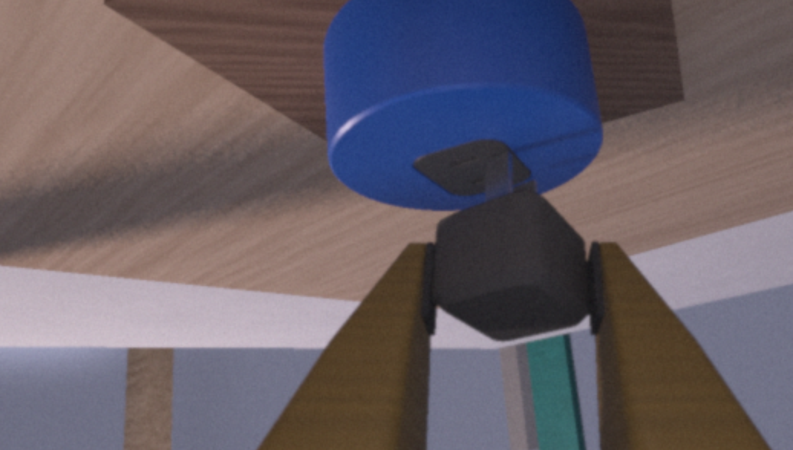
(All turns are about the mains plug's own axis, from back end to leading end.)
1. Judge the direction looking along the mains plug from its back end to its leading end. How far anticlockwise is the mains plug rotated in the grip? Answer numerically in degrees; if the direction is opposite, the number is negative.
31
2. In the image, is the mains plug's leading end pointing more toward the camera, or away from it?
Away
